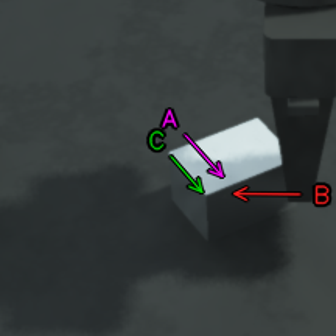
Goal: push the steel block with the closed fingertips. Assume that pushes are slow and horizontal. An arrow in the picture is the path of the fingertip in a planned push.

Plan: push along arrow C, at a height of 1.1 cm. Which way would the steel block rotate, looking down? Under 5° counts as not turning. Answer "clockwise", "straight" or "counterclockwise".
counterclockwise
